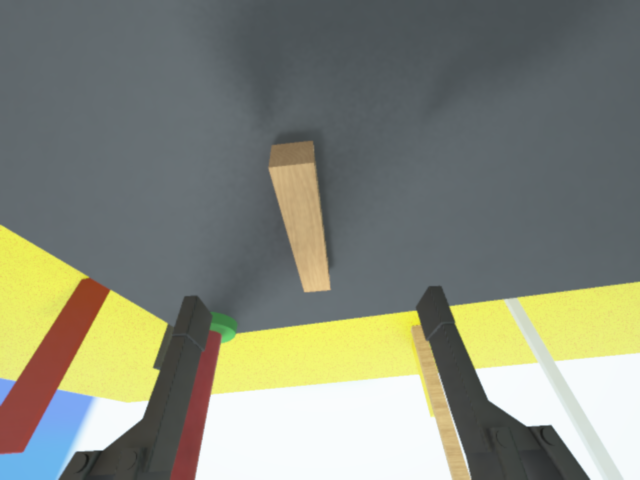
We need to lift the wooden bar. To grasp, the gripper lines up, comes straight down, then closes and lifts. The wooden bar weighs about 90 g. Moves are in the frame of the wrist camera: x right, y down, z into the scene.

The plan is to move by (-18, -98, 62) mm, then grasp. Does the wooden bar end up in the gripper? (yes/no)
yes

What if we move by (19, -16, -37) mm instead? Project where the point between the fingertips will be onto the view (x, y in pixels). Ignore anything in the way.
(366, 280)

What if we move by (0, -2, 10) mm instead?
(315, 293)

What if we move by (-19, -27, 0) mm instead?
(275, 245)

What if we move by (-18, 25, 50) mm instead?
(290, 321)

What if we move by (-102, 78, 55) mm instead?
(171, 394)

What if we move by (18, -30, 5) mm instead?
(351, 239)

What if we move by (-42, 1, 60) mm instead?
(258, 283)
